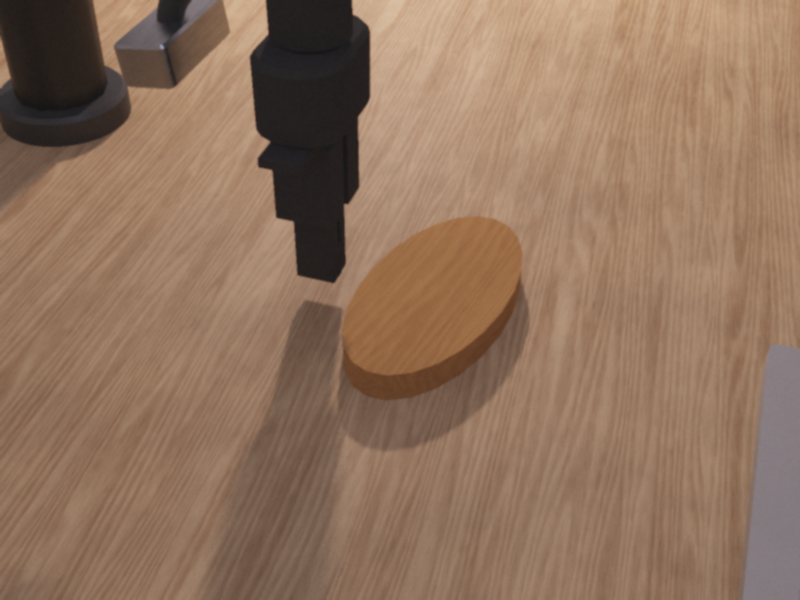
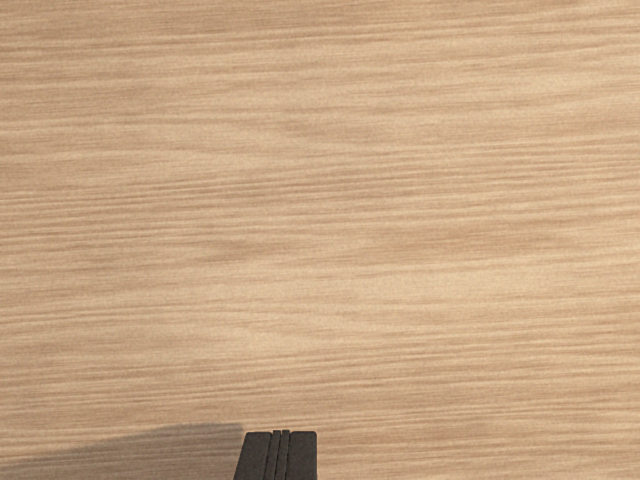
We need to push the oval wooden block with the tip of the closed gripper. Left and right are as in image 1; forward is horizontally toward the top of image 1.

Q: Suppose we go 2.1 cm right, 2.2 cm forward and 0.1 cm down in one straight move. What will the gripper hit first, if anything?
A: Nothing
